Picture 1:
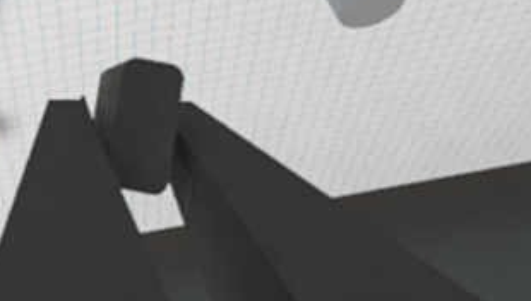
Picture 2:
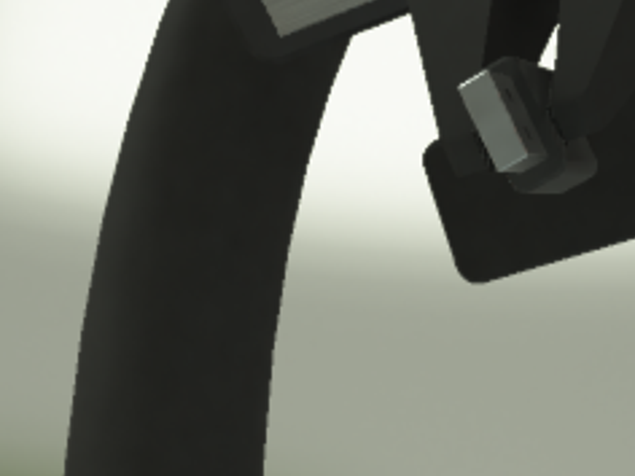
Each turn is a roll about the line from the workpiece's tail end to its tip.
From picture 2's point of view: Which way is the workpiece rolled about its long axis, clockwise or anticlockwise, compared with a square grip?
anticlockwise
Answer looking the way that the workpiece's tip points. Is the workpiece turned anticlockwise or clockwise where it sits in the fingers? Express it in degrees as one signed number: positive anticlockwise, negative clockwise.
-11
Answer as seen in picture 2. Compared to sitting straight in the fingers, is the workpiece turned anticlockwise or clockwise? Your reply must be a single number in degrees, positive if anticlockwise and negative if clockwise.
+11
